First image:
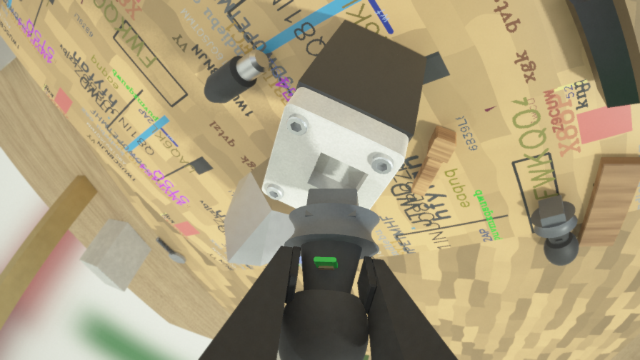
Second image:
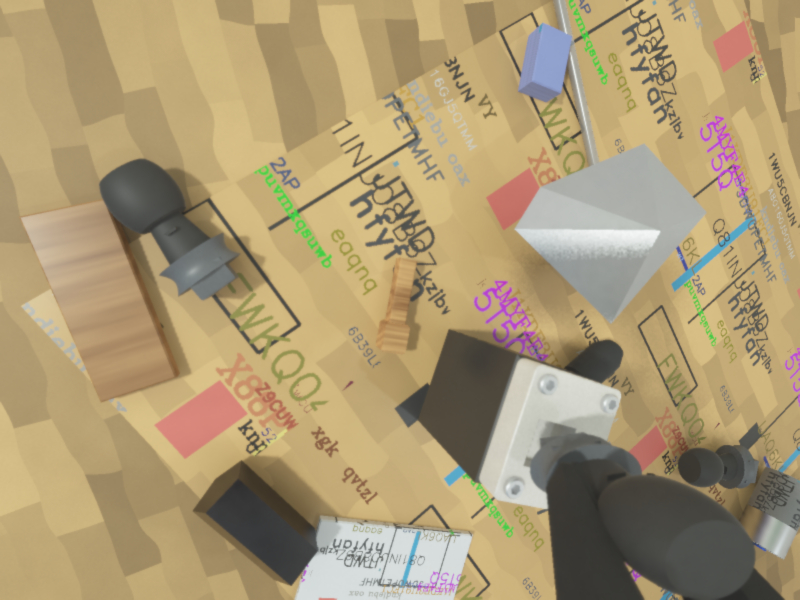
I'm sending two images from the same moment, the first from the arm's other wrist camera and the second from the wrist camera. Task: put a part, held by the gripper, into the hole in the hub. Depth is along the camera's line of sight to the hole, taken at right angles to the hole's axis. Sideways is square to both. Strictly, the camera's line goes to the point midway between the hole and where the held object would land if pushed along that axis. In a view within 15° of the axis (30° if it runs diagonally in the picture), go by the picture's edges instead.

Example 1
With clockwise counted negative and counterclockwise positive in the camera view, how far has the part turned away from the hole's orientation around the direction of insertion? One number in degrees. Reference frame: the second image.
+24°
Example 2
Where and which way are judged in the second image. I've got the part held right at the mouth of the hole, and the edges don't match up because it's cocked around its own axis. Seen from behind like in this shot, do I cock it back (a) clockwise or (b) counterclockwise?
a
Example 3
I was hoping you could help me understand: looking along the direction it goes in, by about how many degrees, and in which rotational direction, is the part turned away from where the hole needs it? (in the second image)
24° counterclockwise
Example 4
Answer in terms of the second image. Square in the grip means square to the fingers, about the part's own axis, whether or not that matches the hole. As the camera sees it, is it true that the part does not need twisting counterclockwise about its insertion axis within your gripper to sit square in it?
Yes
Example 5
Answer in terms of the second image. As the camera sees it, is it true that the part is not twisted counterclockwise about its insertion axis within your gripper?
No
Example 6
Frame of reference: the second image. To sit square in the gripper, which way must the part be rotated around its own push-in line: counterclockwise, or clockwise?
It must be rotated clockwise, by 16 degrees.
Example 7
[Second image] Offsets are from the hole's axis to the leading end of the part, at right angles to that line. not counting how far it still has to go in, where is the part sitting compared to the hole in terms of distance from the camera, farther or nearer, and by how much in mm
nearer, 2 mm
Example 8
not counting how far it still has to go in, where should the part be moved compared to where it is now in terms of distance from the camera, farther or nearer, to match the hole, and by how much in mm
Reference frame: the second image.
farther, 2 mm
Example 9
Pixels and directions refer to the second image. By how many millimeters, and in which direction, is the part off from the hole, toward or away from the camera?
2 mm toward the camera
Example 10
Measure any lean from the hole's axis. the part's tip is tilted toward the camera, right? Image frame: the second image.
no
